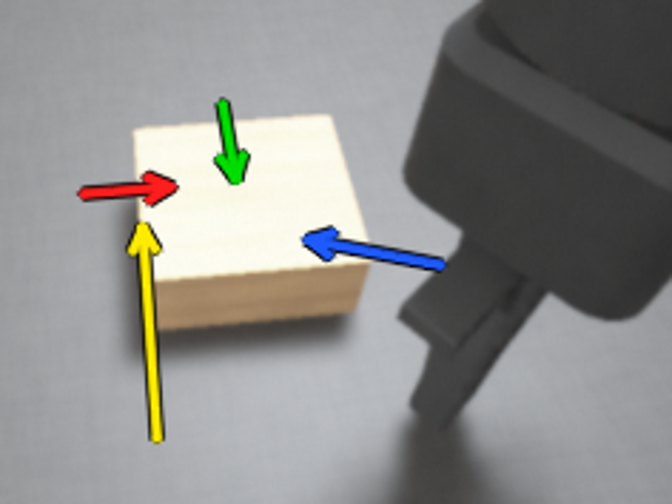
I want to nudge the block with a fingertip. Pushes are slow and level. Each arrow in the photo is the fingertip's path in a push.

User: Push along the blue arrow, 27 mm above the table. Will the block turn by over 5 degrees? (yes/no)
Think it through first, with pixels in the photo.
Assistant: The push goes from (440, 265) to (308, 240).
In the photo, it goes mostly left.
The center of mass is at (243, 219). Projected to the push's height, it's at (244, 200).
The push's line passes below the center of mass.
Pushing left, below the center of mass, turns it clockwise.
Answer: yes
